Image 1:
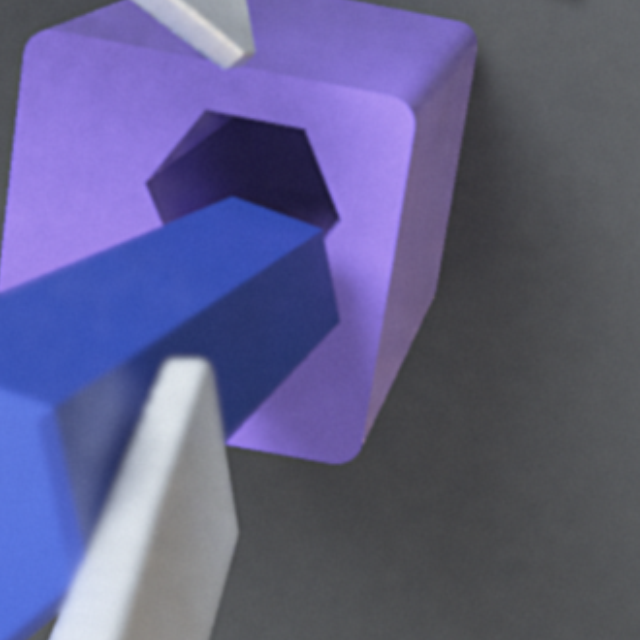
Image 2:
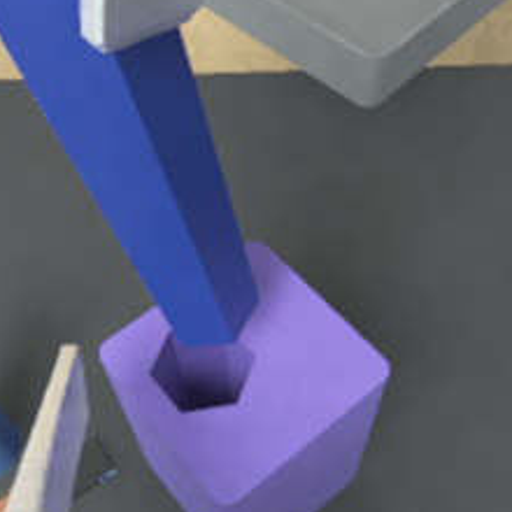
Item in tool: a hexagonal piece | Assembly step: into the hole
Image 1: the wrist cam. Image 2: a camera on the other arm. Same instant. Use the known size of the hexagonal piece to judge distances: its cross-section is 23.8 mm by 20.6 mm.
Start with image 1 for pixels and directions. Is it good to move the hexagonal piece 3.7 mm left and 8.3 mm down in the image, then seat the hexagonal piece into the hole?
No. That move goes the wrong way. Tilt the hexagonal piece's rear end 2° left and 8° down in the image, pivoting on its leading end. Roll it 9° counterclockwise, as seen from its rear end. Move the hexagonal piece 3.7 mm left and 8.3 mm up in the image. Then guide it straight in.

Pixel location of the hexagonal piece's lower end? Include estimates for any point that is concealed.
(252, 288)

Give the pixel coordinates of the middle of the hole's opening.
(243, 202)

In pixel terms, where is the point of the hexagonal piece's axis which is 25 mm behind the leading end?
(210, 317)

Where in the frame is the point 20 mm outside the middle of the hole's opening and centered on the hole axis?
(205, 238)

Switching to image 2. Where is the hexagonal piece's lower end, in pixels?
(209, 306)

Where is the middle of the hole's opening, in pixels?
(202, 365)

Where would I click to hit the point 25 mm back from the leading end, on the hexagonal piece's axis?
(185, 252)

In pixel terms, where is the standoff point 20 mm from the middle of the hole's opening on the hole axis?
(195, 324)

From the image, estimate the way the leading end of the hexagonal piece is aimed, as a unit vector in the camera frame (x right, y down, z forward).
[0.16, 0.44, 0.88]

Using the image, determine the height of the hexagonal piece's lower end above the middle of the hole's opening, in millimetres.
13.1

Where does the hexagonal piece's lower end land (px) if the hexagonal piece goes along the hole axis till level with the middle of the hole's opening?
(213, 333)

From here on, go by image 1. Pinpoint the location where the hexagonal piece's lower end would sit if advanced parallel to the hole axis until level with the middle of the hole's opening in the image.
(274, 262)
